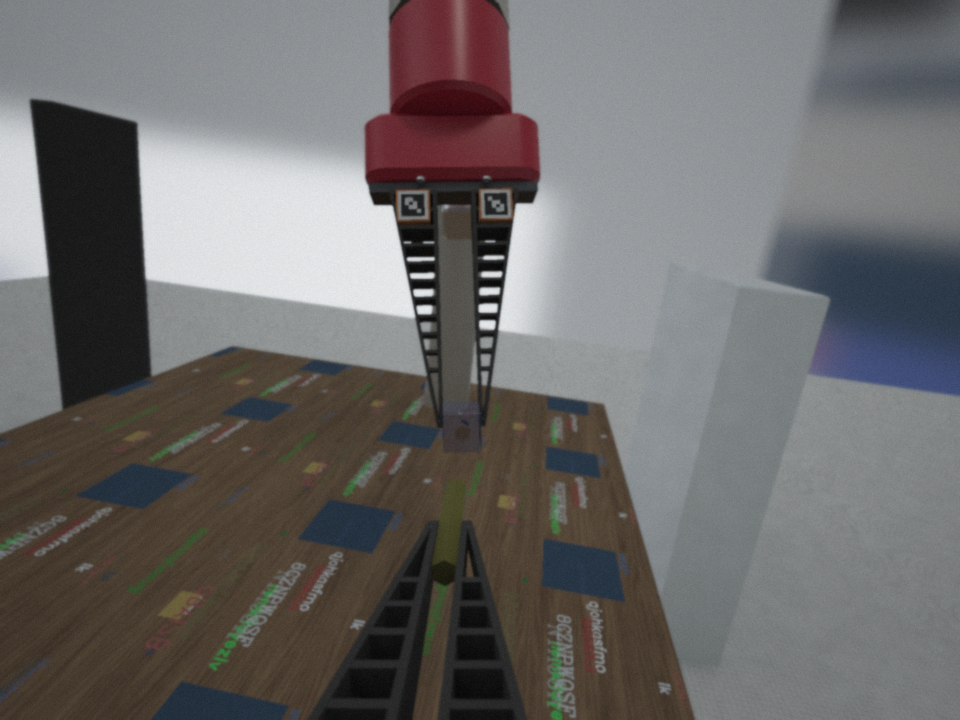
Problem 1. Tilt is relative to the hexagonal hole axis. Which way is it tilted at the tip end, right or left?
right
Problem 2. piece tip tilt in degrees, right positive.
5
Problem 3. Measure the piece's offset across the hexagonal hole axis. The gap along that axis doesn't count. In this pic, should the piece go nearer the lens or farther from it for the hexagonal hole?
Farther
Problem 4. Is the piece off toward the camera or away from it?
toward
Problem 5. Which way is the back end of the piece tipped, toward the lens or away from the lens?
Away from the lens
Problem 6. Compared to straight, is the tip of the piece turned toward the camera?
Yes
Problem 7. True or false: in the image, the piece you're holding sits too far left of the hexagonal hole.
True
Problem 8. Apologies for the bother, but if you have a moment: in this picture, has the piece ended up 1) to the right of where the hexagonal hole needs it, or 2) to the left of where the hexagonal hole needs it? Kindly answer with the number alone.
2
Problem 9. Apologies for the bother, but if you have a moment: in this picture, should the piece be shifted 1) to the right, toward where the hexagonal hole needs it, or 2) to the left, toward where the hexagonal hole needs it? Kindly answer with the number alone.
1
